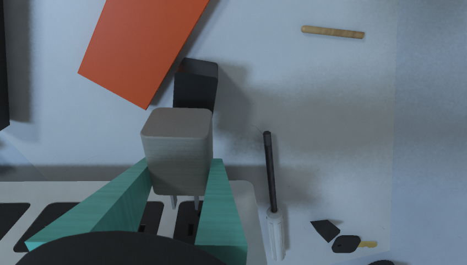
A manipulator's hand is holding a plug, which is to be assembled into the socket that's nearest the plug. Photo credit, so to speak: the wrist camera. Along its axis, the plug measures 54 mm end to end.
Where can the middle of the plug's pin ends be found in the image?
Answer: [187, 198]
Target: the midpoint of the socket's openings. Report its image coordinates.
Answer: [202, 221]
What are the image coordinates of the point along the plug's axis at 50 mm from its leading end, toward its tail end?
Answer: [179, 128]
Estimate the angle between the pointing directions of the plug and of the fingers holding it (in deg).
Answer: 82°
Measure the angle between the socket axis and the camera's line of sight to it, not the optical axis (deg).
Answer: 39°
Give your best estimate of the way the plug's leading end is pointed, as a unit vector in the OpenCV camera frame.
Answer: [-0.04, 0.82, 0.58]
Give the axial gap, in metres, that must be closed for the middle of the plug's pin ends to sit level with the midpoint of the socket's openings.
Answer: 0.012 m
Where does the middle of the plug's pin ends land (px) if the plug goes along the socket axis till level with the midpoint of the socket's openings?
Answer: [188, 212]
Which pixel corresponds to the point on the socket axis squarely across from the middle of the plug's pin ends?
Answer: [201, 207]
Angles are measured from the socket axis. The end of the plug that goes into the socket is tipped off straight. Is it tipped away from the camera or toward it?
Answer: away
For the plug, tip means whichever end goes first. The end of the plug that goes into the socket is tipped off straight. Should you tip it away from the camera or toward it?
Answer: toward
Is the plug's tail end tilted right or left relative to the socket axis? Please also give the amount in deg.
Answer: Left, 1°
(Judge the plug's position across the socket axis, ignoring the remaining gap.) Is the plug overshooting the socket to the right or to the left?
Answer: left
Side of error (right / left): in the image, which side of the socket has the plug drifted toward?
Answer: Left
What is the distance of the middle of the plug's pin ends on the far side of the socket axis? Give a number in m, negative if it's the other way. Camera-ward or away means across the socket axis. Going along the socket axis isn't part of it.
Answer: 0.008
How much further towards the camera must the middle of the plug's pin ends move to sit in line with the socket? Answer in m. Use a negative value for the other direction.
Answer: 0.008
